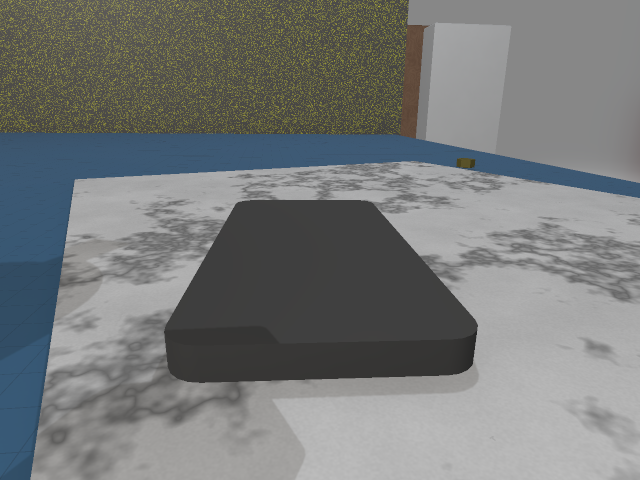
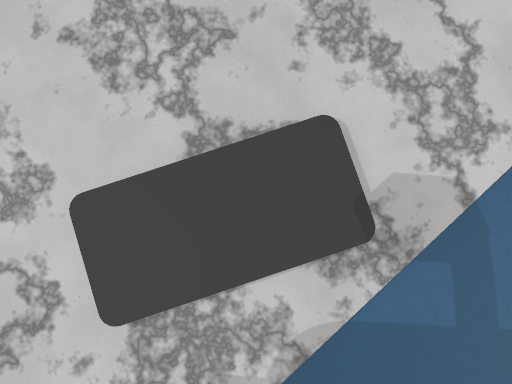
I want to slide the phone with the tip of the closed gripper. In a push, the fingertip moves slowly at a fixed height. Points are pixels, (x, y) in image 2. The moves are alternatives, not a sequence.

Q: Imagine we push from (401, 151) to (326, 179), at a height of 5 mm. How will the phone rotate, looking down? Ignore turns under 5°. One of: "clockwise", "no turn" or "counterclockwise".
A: no turn

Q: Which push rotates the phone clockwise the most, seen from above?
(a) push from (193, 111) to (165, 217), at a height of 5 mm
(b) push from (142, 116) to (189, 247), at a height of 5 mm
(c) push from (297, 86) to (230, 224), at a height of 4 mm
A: (c)

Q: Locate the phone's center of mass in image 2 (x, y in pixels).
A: (222, 218)

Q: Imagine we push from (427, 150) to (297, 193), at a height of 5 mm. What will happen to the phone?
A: It slides along with almost no turn.

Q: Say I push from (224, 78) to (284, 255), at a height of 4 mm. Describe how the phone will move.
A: It slides, and turns clockwise by about 45° (seen from above).

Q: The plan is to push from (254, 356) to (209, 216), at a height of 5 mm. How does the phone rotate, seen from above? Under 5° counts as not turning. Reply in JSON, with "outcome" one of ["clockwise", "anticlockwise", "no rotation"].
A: {"outcome": "clockwise"}
